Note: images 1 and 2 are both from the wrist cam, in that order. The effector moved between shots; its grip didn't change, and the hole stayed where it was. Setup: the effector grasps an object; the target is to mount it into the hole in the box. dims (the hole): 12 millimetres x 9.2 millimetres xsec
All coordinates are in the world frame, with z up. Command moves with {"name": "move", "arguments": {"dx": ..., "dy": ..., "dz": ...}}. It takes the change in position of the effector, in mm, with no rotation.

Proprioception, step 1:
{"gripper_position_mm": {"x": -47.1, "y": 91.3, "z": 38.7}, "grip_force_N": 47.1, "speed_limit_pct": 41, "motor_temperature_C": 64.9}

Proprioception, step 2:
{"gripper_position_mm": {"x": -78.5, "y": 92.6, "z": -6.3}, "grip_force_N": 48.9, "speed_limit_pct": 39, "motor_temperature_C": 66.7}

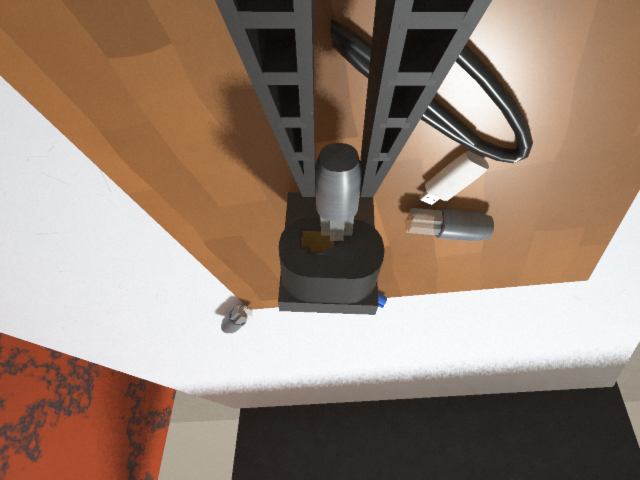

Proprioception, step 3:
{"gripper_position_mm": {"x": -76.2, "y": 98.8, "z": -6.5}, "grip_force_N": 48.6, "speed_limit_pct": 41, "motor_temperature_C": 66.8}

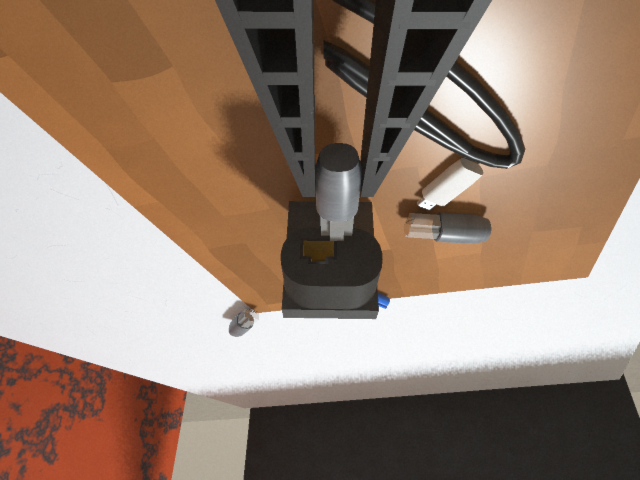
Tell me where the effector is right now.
{"x": -76.2, "y": 98.8, "z": -6.5}
